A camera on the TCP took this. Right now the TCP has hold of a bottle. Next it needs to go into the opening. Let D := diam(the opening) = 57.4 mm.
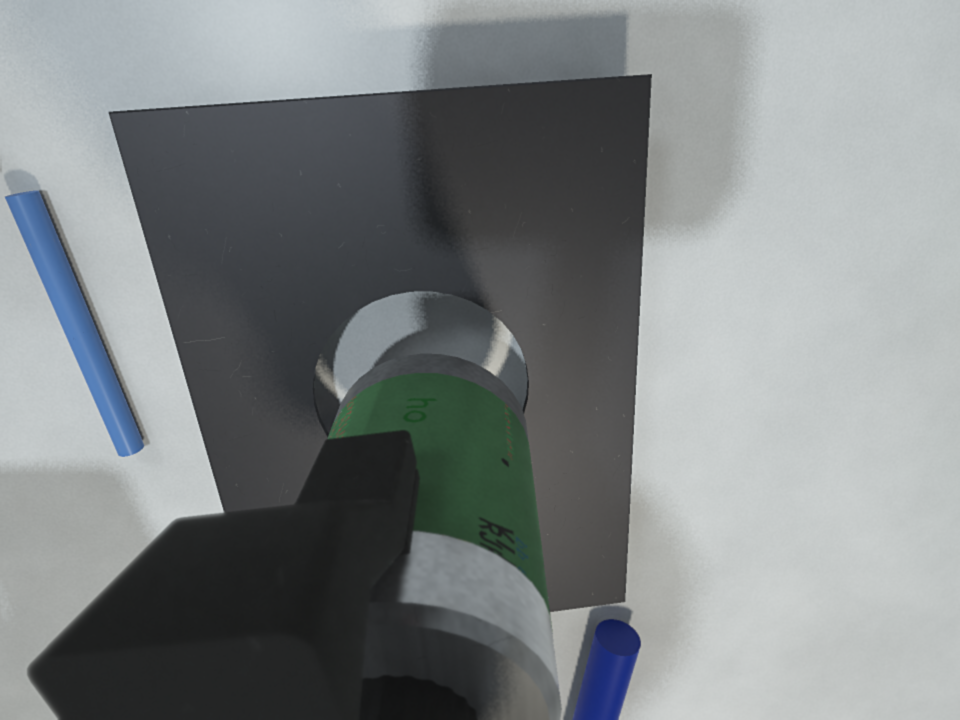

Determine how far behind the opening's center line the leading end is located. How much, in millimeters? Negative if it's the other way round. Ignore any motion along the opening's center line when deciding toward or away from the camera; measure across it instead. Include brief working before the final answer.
Leading end at (432, 434), opening at (423, 393)
Gap along the axis ≈ 8.9 mm
Pushed straight in, it lands at (430, 417)
Its miss has a component of 23.8 px away from the viewer
Scale that way ≈ 3.26 px/mm
Offset = 23.8 / 3.26 = 7.3 mm
Answer: +7.3
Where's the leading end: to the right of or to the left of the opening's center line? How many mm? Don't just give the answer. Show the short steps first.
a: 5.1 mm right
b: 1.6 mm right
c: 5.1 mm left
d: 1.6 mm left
Leading end at (432, 434), opening at (423, 393)
Gap along the axis ≈ 8.9 mm
Pushed straight in, it lands at (430, 417)
Its miss has a component of 5.9 px to the right
Scale that way ≈ 3.73 px/mm
Offset = 5.9 / 3.73 = 1.6 mm
Answer: b
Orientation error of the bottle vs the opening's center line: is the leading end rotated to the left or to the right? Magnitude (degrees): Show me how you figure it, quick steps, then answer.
Leading end at (432, 434)
50 mm back along its center line: (414, 587)
If it were straight, that would be at (443, 574)
The difference has a component of 29.9 px to the left
At about 5.38 px/mm, that's 29.9 / 5.38 = 5.6 mm
Its rear end leans asin(5.6 / 50) = 6° that way, so its leading end points to the right
Answer: 6 degrees right
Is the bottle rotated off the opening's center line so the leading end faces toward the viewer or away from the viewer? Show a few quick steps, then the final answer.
If it were straight, the bottle would be seen about 31° from end-on
It's seen about 35° from end-on
Its rear end leans 35 - 31 = 4° away from the viewer, so its leading end points toward the viewer
Answer: Toward
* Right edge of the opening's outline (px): (528, 385)
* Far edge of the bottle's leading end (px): (437, 502)
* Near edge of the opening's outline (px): (415, 291)
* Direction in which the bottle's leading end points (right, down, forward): [0.00, -0.46, 0.89]
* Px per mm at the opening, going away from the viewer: 3.3
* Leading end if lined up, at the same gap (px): (424, 410)
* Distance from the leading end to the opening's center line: 7.5 mm
